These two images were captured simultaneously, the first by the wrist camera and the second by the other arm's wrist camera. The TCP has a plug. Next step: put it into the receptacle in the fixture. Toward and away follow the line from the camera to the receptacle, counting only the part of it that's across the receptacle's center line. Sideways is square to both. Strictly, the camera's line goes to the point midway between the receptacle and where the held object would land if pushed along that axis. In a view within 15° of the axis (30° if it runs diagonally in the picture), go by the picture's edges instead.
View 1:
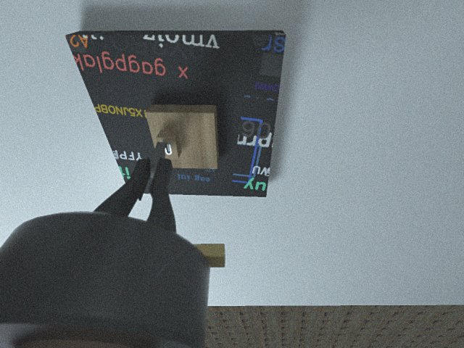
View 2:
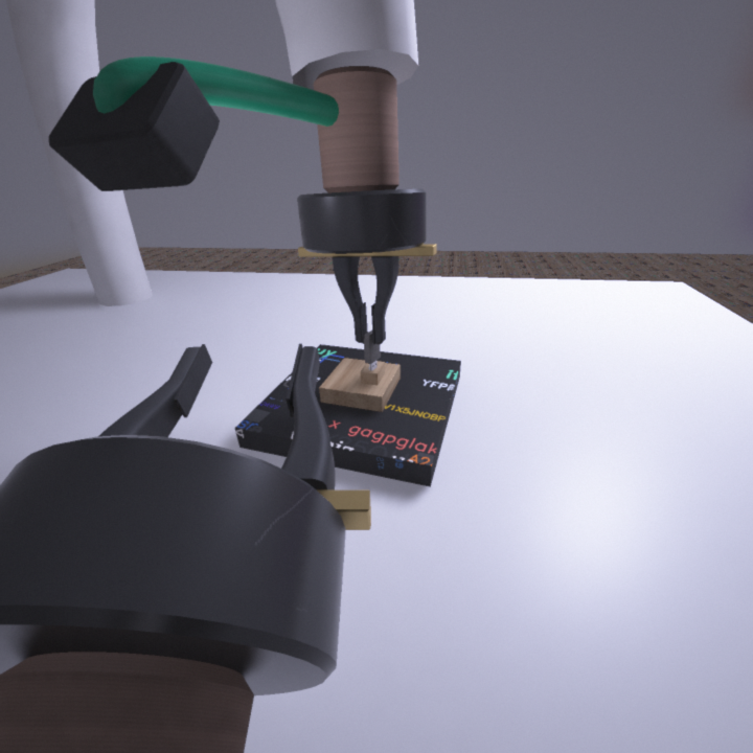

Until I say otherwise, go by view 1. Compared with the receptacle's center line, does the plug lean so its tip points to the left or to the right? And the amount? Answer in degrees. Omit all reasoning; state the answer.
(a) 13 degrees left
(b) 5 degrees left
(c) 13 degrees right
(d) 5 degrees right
b
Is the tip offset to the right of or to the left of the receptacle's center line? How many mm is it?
Left, 3.9 mm
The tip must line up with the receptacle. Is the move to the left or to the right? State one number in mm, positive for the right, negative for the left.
3.9
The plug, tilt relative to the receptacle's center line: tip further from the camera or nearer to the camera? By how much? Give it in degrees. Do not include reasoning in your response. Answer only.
Nearer, 3 degrees
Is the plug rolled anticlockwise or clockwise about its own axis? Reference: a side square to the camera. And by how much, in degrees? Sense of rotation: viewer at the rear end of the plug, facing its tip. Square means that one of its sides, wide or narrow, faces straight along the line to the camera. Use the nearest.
Anticlockwise, 15 degrees
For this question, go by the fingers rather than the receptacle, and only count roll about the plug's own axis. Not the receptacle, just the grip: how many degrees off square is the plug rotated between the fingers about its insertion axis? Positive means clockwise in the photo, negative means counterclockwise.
12°
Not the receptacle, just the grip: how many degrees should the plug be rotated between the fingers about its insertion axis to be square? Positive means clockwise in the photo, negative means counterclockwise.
-12°
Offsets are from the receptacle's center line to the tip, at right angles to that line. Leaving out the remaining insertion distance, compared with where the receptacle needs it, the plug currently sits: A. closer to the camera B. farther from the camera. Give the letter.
A
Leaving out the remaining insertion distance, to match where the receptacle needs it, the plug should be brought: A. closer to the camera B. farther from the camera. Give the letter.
B
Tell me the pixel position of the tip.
[163, 144]
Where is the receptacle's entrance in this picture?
[167, 148]
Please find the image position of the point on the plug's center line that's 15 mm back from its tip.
[158, 157]
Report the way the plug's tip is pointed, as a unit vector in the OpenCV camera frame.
[0.00, -0.70, 0.71]
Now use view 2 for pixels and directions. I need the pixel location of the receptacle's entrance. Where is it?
[372, 366]
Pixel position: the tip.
[373, 368]
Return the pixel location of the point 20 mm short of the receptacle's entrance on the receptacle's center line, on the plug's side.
[371, 342]
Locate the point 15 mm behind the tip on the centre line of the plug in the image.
[372, 350]
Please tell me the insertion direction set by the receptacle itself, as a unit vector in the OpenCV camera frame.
[0.02, 0.87, 0.49]
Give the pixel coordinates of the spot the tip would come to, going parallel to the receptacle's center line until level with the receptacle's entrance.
[373, 369]
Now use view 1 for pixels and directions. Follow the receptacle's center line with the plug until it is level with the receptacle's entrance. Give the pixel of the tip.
[163, 143]
